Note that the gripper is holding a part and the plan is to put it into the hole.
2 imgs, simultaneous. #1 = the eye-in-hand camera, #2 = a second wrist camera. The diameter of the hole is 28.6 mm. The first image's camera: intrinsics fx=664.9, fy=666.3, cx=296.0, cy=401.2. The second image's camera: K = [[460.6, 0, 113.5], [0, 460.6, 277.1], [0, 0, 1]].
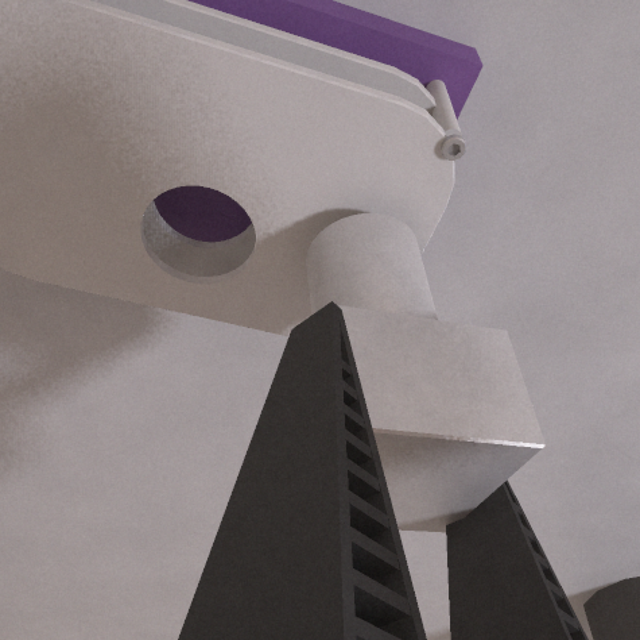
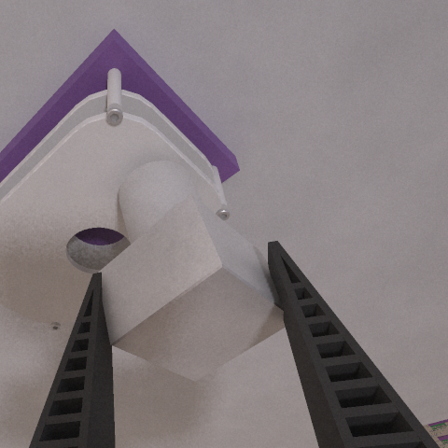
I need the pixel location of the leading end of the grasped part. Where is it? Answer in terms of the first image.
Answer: (361, 258)
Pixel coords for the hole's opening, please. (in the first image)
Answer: (198, 237)
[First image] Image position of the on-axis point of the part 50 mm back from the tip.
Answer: (394, 428)
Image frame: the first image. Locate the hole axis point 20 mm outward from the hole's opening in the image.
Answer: (189, 288)
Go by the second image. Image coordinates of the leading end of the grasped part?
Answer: (156, 193)
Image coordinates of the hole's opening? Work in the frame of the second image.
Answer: (99, 252)
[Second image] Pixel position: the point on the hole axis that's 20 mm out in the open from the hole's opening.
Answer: (98, 287)
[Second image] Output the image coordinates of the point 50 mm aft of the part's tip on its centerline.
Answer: (193, 295)
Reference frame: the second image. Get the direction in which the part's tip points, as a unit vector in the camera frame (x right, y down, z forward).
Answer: [-0.16, -0.72, 0.67]
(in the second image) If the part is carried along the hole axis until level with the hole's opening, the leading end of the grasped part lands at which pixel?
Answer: (155, 187)
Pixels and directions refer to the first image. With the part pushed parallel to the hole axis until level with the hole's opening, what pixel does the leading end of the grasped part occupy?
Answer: (361, 249)
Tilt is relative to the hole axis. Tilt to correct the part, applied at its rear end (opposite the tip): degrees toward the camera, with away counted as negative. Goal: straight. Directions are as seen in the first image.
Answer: 7°
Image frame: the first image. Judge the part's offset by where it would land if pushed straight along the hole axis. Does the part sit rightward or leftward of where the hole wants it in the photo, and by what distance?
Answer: Rightward, 40.6 mm
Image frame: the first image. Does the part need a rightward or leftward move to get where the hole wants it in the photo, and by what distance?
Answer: Leftward, 40.6 mm
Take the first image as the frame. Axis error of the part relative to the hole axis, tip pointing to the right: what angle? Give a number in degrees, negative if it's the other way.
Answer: -5
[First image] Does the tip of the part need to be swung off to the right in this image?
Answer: Yes.
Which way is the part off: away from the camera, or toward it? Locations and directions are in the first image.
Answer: away
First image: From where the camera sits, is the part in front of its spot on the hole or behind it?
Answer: behind
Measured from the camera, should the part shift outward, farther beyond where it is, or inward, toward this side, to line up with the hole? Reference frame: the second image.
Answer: Outward
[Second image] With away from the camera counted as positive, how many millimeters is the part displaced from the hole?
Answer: -33.4 mm
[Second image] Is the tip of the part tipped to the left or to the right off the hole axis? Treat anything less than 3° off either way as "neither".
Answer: left
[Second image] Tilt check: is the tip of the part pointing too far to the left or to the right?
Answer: left
